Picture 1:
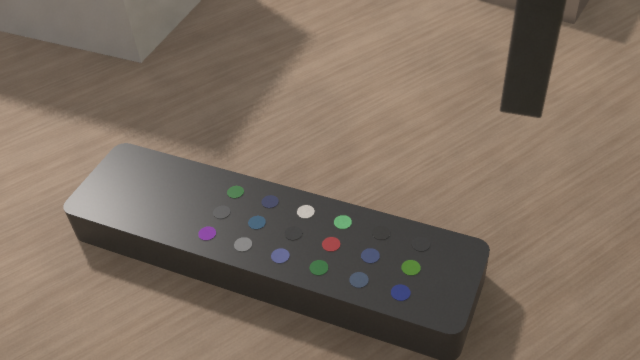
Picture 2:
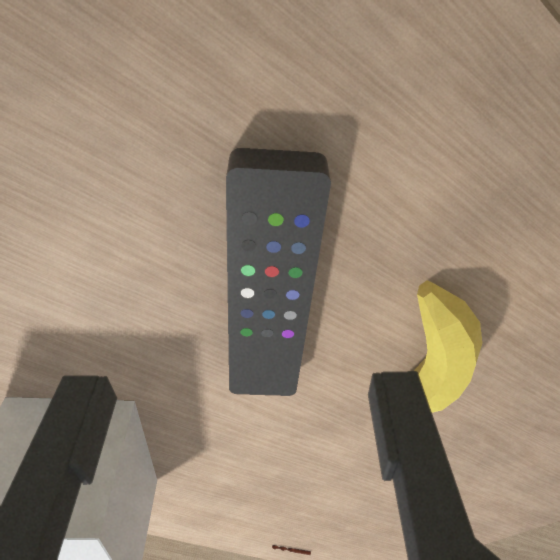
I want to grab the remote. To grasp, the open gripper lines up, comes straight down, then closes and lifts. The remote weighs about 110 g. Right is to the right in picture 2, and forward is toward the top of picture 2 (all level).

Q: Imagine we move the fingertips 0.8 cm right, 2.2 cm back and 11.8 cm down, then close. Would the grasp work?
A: Yes

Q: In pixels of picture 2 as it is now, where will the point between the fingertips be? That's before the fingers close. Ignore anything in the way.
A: (276, 195)

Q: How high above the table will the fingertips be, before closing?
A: 0.8 cm

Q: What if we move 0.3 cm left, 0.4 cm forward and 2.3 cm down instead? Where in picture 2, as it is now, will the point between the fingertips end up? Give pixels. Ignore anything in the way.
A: (233, 304)

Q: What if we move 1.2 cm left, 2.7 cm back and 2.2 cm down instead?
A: (211, 375)
